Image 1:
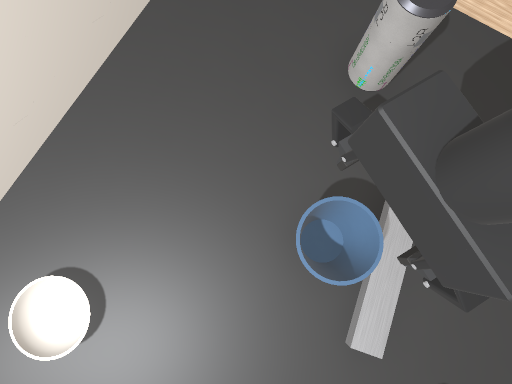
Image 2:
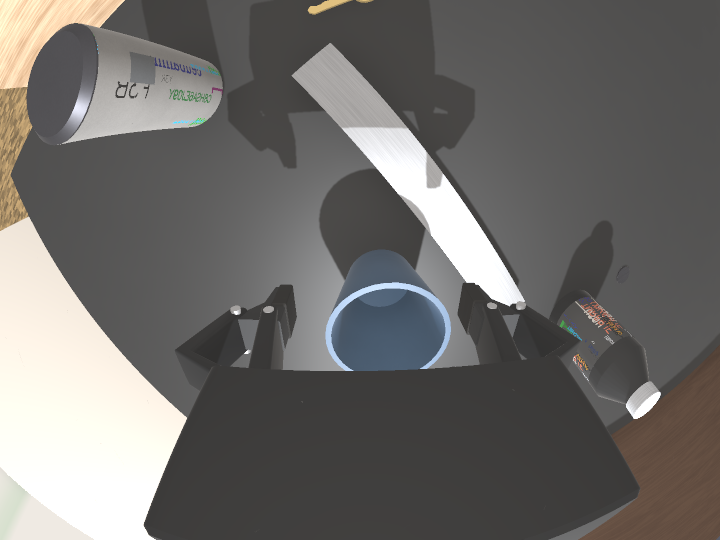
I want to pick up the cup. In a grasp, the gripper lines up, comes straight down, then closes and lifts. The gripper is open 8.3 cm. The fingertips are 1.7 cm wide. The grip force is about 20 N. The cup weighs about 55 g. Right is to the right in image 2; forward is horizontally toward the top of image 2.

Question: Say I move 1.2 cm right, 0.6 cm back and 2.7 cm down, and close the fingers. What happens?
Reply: It slips out as the fingers close.
